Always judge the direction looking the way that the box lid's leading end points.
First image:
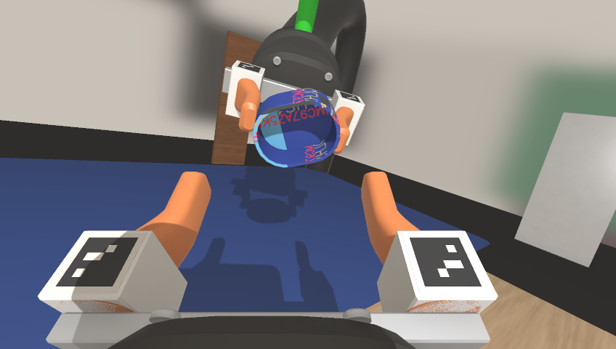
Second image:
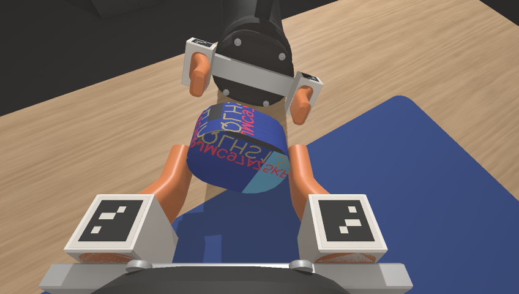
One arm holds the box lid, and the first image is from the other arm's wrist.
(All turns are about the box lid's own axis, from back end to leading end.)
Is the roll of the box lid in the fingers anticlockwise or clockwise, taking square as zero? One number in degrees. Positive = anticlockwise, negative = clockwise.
-27
